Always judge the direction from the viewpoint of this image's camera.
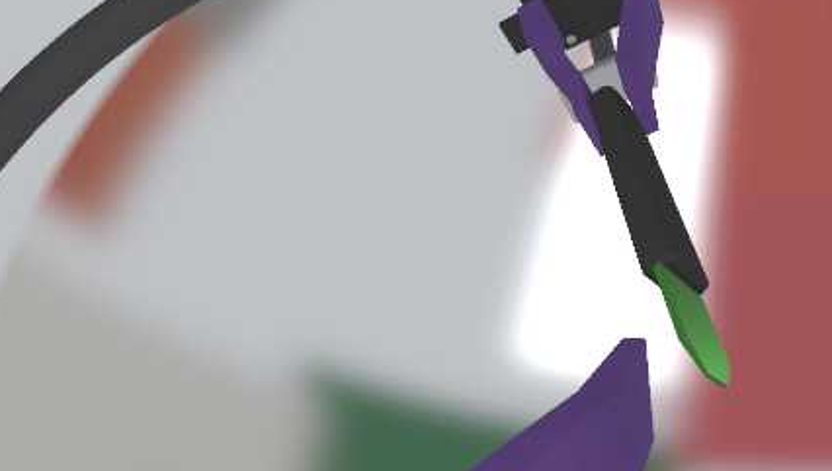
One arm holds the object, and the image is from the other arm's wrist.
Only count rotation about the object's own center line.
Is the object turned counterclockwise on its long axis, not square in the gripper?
Yes
